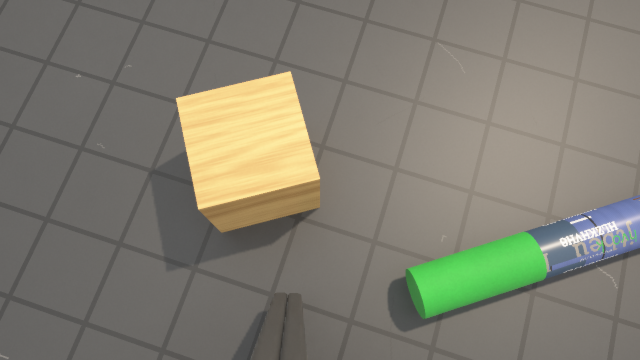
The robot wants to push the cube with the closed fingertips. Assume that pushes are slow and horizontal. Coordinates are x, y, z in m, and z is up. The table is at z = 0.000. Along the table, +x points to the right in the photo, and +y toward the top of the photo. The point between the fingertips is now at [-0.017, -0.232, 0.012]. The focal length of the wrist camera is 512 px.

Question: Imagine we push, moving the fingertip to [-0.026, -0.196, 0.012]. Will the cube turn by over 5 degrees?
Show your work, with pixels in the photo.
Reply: The push goes from [287, 298] to [263, 186].
In the photo, it goes mostly up.
The center of mass is at [253, 157]. Projected to the push's height, it's at [255, 163].
The push's line passes through the center of mass.
Pushing up, through the center of mass, slides it with almost no turn.
Answer: No.

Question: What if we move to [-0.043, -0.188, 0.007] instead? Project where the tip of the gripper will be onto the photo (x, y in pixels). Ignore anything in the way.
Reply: [213, 166]

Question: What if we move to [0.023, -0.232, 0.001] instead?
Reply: [413, 300]
